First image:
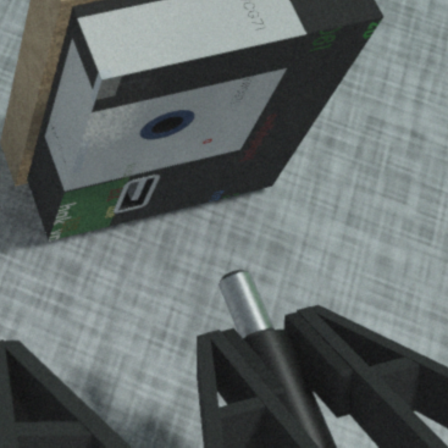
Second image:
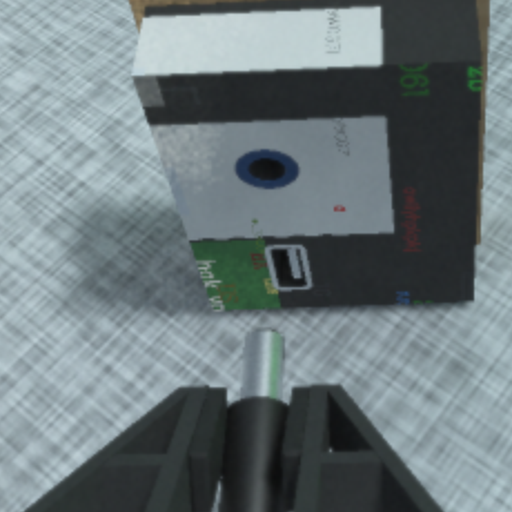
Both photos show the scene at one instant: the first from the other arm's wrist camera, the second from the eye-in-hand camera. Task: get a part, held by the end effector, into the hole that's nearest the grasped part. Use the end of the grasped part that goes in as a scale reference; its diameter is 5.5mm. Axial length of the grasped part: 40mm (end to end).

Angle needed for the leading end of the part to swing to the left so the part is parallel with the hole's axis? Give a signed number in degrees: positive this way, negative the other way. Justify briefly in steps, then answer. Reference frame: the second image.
Leading end at (265, 334)
20 mm back along its center line: (255, 479)
If it were straight, that would be at (255, 479)
The difference has a component of 0.0 px to the left
At about 8.09 px/mm, that's 0.0 / 8.09 = 0.0 mm
Its rear end leans asin(0.0 / 20) = 0° that way
Answer: 0
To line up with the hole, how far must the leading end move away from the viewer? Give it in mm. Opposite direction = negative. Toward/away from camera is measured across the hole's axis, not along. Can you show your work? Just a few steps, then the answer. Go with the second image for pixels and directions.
The second image: leading end at (265, 334), hole at (267, 169)
The first image: leading end at (232, 274), hole at (167, 124)
Let g be the gap along the axis, d the offset away from the second image's camera, and s the offset to the right in the second image
s ≈ 1.5 mm
In the second image it looks 22.5 mm out along the axis: 0.8 g + 0.6 d = 22.5
In the first image it looks 0.3 mm across the axis (right is positive): -0.53 d + 0.85 s = 0.3
Solving: g = 26.7 mm, d = 1.8 mm
Answer: -1.8
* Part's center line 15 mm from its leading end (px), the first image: (270, 364)
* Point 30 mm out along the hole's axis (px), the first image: (236, 289)
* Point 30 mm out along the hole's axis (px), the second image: (253, 348)
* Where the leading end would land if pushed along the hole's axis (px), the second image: (276, 177)
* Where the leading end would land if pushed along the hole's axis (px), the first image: (171, 129)
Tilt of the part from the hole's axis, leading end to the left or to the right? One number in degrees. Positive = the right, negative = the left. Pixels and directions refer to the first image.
0
